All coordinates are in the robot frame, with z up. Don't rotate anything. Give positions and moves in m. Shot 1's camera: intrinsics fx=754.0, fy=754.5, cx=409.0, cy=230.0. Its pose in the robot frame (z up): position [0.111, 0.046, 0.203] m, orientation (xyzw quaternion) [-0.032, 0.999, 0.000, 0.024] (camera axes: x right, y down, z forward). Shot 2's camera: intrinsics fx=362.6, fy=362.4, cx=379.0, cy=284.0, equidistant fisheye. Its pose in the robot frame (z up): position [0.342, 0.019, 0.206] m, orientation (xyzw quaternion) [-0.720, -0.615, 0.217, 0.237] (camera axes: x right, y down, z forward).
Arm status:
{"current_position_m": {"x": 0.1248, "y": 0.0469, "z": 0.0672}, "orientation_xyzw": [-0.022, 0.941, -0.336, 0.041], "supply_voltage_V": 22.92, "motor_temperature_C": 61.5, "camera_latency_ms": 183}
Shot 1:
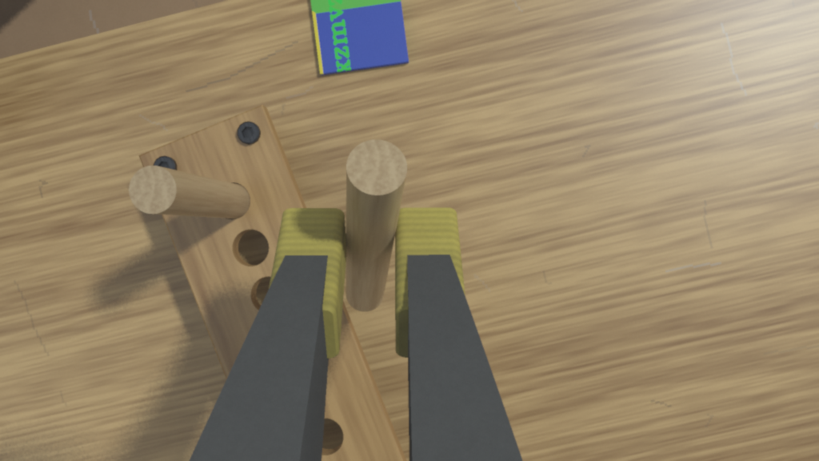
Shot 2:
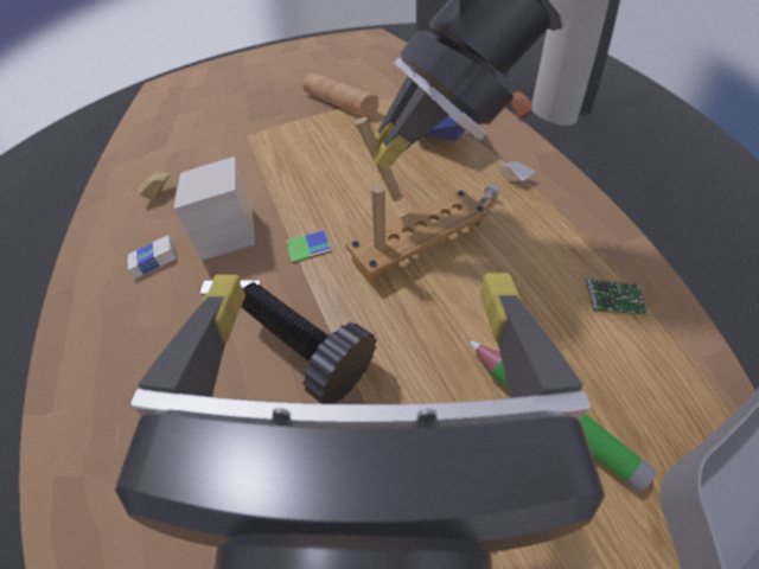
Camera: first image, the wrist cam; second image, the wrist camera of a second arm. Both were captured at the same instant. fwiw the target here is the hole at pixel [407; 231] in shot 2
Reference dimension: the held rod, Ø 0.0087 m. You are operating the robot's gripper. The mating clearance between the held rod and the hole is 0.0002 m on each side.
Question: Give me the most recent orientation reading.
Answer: [-0.022, 0.941, -0.336, 0.041]

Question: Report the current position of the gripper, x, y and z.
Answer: {"x": 0.1248, "y": 0.0469, "z": 0.0672}
